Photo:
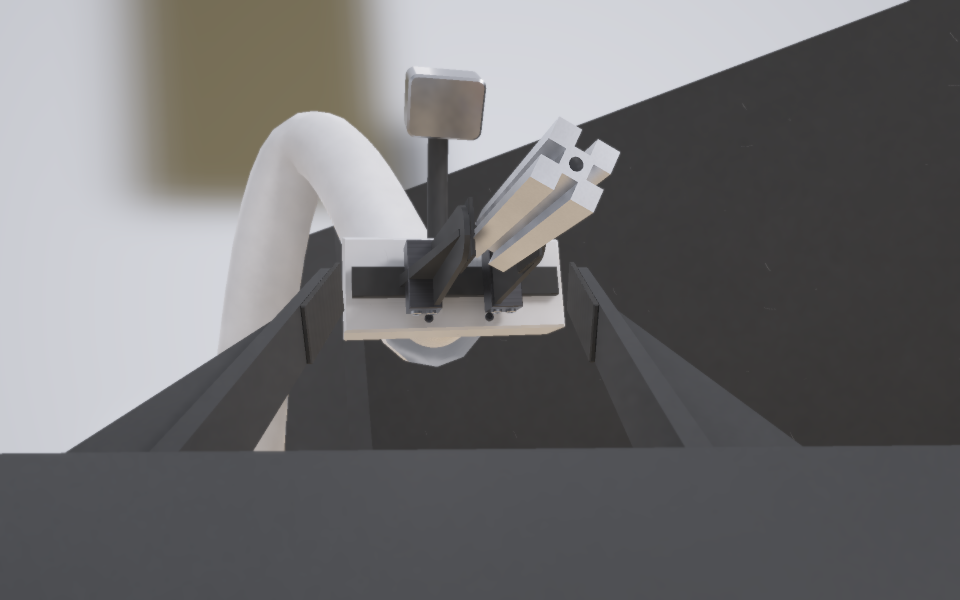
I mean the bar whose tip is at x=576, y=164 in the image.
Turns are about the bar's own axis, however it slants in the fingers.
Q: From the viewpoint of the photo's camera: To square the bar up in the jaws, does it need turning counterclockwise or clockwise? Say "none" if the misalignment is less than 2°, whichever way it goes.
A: Counterclockwise
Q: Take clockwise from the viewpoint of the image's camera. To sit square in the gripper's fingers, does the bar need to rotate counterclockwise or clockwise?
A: Counterclockwise
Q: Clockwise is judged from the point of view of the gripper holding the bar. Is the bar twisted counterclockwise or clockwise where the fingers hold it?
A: Counterclockwise
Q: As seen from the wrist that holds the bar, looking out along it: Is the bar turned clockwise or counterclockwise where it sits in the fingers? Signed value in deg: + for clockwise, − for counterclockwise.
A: -28
